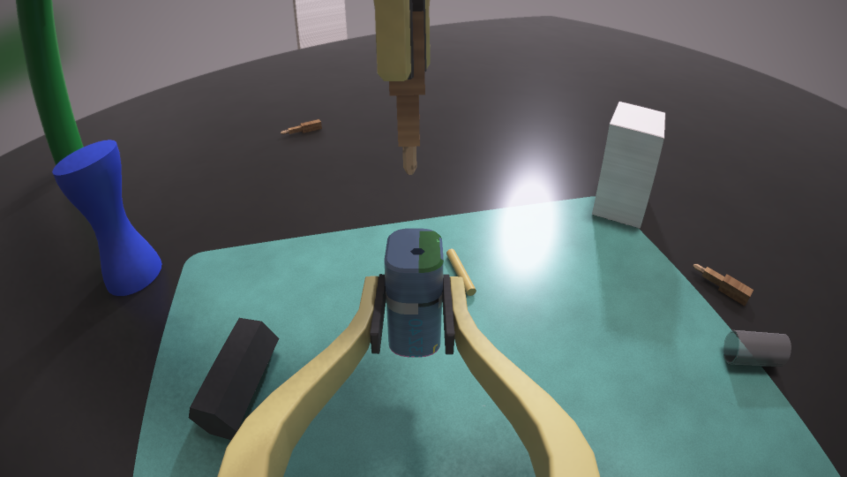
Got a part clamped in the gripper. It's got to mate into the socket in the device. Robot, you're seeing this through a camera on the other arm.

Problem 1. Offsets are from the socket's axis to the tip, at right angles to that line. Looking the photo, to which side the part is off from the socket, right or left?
Left
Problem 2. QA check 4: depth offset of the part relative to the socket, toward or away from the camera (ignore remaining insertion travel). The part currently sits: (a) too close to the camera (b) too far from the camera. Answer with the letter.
b
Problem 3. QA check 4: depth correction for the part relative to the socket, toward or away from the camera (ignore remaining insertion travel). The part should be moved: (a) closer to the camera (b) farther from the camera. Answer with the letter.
a
